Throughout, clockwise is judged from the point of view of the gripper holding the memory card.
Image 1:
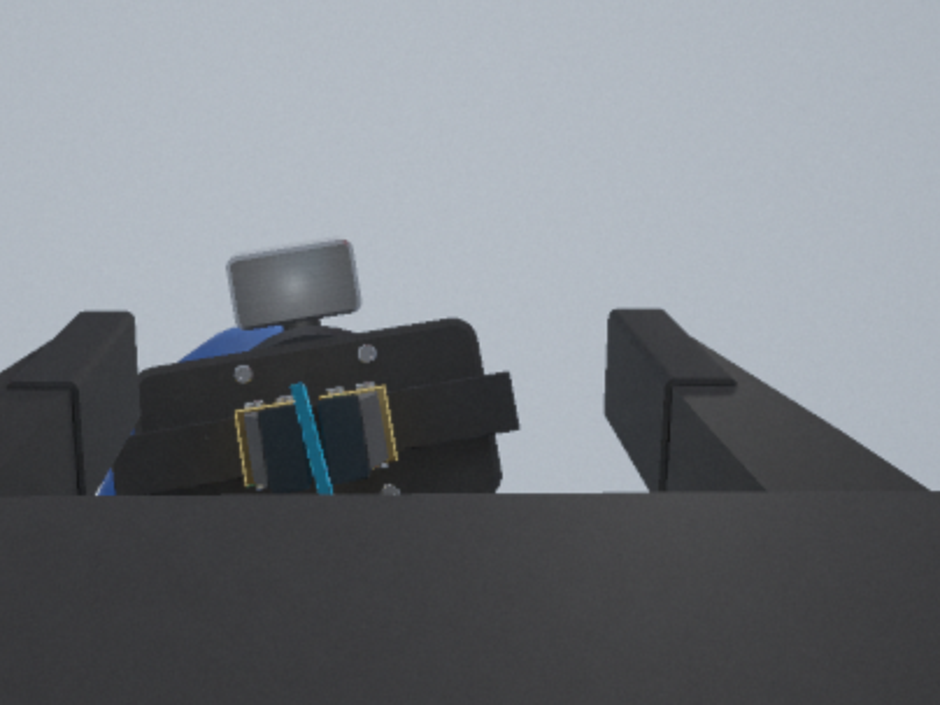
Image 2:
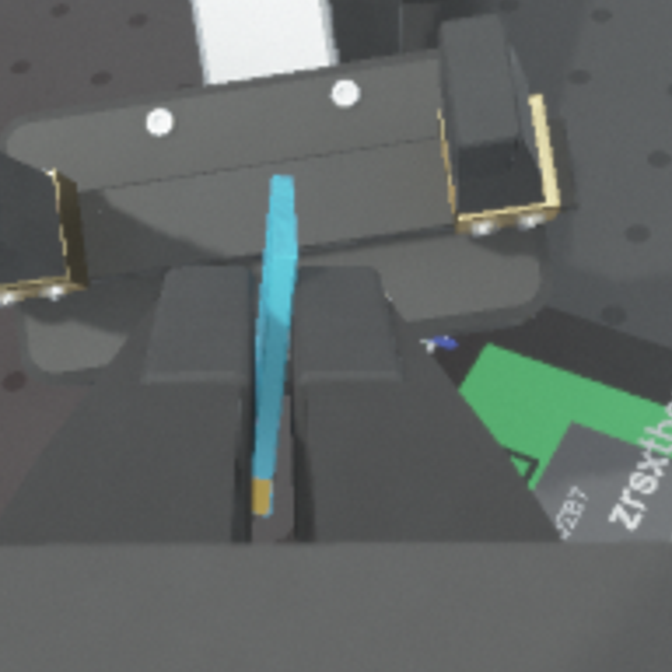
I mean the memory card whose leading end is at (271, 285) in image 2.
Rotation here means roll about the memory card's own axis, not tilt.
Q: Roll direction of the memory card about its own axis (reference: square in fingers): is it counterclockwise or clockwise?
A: Clockwise

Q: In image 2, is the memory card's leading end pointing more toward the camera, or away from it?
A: Away
